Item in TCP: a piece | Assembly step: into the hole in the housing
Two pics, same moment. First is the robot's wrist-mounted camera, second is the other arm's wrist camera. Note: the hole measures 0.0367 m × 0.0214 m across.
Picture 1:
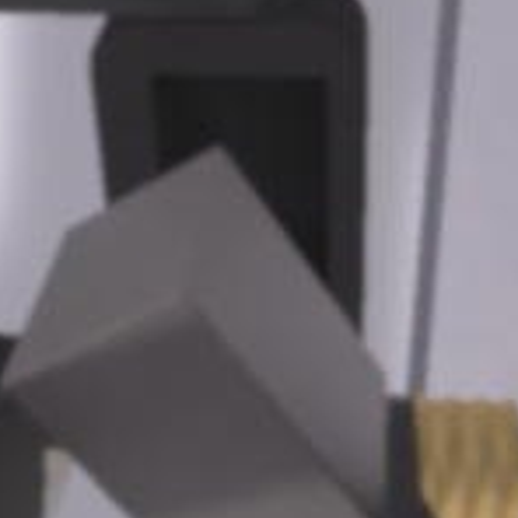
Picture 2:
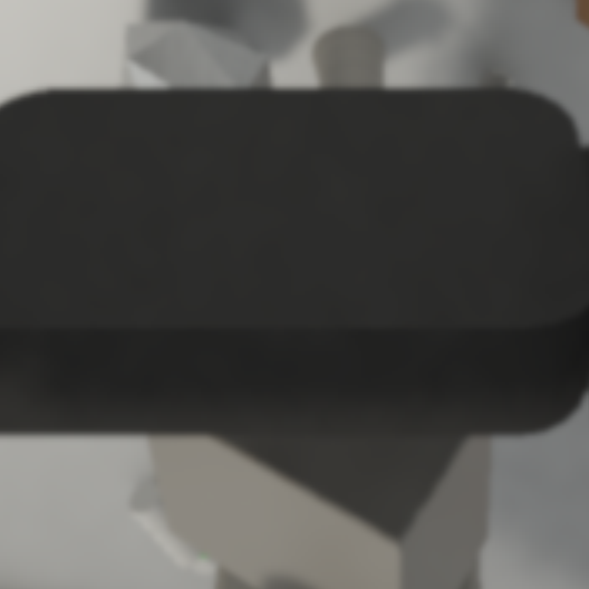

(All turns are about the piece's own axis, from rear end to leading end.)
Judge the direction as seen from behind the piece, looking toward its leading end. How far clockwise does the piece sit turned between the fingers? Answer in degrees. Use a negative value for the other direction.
-31.5
